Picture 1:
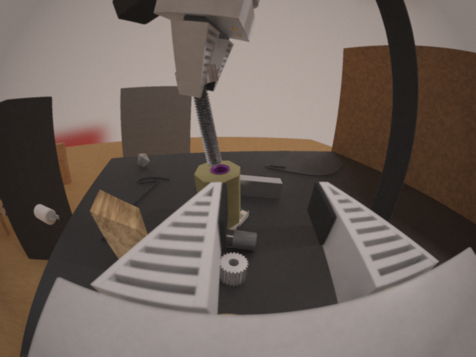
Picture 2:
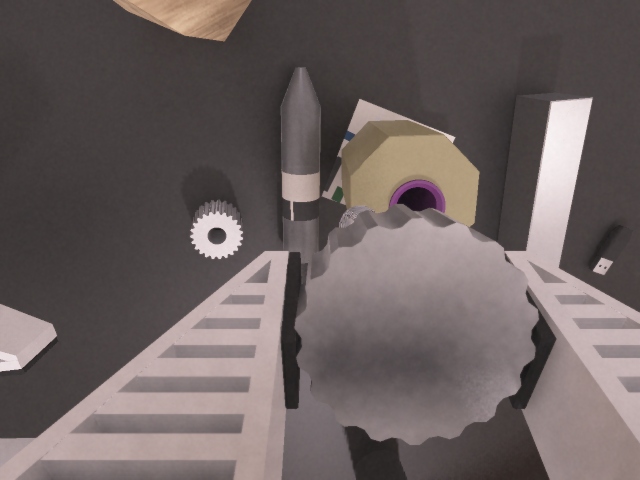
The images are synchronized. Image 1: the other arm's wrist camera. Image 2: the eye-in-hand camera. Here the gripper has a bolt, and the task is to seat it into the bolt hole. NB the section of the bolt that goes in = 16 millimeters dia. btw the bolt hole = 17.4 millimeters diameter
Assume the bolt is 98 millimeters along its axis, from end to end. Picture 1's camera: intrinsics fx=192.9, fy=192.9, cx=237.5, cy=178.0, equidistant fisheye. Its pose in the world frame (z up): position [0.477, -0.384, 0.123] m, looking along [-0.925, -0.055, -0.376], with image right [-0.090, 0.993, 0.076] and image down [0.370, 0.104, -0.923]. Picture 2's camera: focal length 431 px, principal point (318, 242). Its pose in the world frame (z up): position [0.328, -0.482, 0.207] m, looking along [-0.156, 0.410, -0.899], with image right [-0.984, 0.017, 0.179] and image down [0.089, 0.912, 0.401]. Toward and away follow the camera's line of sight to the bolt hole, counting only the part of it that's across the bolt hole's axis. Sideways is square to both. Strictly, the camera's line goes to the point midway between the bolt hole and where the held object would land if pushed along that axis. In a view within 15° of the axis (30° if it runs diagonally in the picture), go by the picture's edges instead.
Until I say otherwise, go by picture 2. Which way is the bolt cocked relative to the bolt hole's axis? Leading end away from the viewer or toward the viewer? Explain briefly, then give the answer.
If it were straight, the bolt would be seen about 19° from end-on
It's seen about 12° from end-on
Its back end leans 19 - 12 = 7° toward the viewer, so its leading end points away from the viewer
=> away

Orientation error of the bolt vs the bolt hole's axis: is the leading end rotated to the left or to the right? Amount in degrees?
4° left

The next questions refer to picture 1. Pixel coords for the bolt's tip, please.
(214, 163)

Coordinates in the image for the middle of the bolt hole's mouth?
(220, 168)

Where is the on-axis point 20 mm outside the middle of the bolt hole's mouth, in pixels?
(219, 153)

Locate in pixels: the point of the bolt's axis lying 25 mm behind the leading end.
(210, 141)

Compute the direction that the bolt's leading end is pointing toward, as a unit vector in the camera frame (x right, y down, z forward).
[0.14, 0.85, 0.51]

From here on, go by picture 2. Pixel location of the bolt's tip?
(359, 225)

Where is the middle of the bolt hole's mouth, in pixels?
(417, 208)

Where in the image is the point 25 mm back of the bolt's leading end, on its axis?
(366, 239)

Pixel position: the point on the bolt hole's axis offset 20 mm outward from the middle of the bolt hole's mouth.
(428, 222)

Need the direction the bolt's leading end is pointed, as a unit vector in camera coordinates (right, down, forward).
[0.00, -0.22, 0.98]

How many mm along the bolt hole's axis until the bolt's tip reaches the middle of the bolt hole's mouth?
21.3 mm

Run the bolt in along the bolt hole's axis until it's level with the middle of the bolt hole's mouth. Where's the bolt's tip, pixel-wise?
(355, 210)

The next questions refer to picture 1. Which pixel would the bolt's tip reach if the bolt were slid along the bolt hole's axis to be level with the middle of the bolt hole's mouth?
(216, 180)

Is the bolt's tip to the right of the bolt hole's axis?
no

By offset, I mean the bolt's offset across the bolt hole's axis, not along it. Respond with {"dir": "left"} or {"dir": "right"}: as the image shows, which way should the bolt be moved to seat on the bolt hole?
{"dir": "right"}

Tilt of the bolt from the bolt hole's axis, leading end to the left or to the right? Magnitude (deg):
7° right

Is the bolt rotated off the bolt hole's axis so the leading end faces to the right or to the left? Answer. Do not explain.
right
